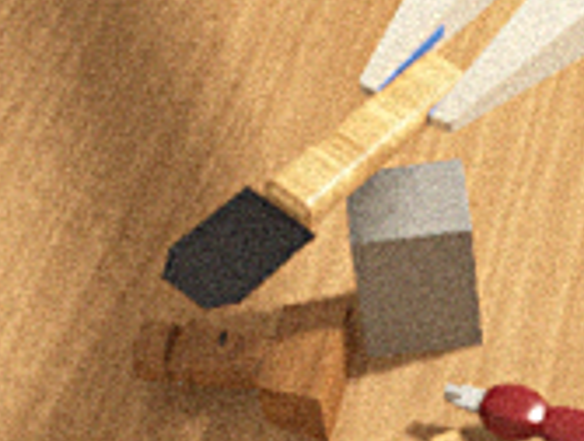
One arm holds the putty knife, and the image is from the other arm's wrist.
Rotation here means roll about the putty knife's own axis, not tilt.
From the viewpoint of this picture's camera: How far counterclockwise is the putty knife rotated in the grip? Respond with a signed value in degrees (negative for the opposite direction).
-10.9
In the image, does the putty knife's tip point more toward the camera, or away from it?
Toward
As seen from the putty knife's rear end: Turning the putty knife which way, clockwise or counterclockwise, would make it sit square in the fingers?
Clockwise
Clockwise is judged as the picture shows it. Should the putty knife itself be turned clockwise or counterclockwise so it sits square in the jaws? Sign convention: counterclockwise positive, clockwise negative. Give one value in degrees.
10.9
